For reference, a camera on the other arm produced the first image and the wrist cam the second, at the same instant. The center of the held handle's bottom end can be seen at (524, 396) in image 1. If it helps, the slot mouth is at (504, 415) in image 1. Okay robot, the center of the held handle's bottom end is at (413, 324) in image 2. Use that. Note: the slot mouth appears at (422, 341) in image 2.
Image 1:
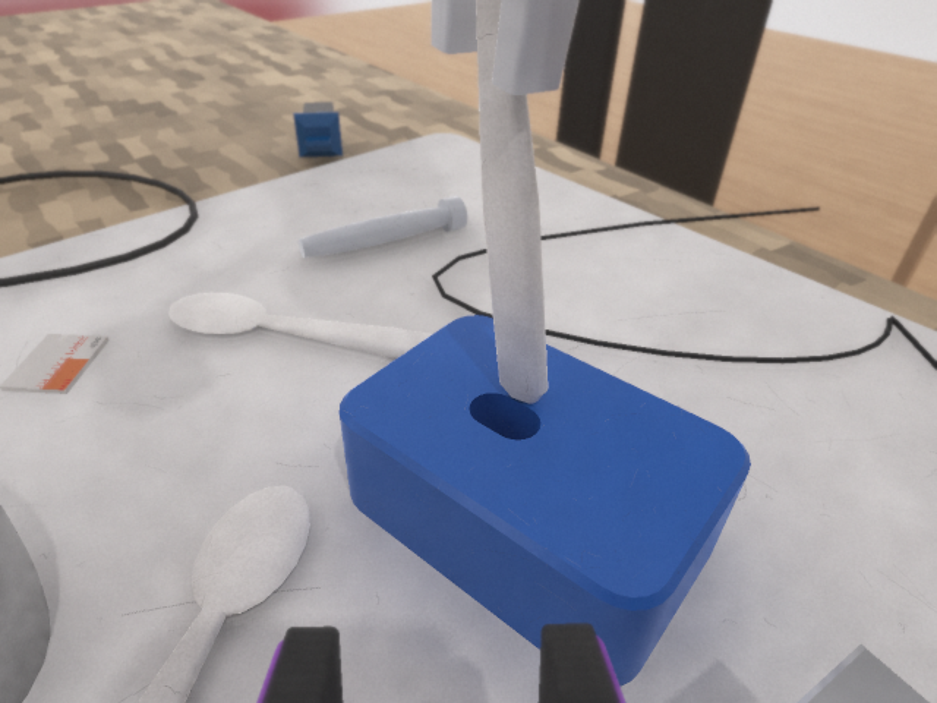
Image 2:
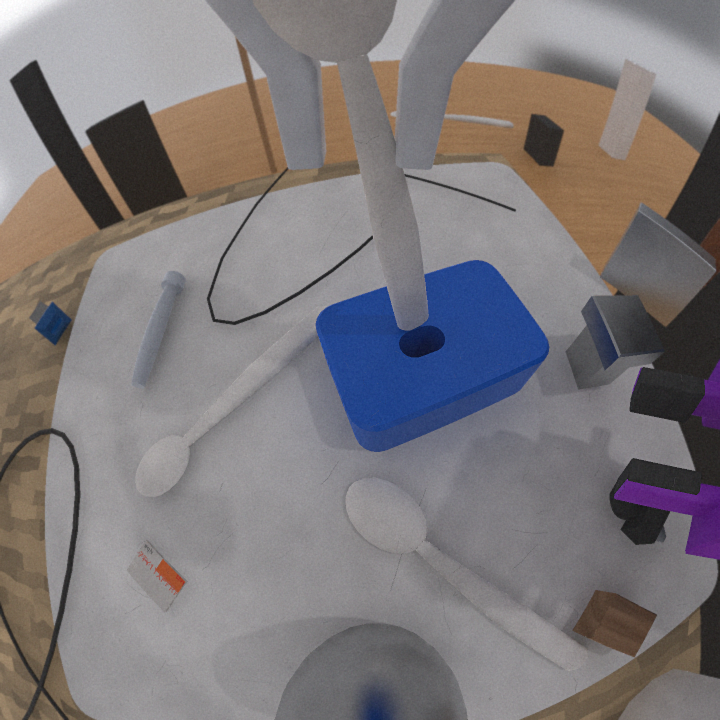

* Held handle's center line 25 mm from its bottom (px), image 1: (518, 316)
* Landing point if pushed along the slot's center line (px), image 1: (523, 398)

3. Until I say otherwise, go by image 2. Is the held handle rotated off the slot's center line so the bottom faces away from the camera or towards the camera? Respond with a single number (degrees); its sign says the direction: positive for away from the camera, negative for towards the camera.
5

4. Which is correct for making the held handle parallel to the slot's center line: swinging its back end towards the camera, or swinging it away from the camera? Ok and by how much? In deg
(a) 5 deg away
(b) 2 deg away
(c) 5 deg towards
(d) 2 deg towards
a

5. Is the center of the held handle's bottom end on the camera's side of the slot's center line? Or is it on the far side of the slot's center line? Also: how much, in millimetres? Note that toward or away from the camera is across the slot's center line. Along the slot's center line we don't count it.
7 mm to the far side

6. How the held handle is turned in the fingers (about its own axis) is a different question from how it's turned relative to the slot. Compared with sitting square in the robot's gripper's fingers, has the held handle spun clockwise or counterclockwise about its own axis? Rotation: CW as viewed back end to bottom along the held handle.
Counterclockwise
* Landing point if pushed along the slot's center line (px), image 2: (413, 325)
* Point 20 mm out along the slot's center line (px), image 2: (426, 312)

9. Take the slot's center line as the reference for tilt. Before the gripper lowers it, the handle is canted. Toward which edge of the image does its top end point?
Left
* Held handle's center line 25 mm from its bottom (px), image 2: (407, 290)
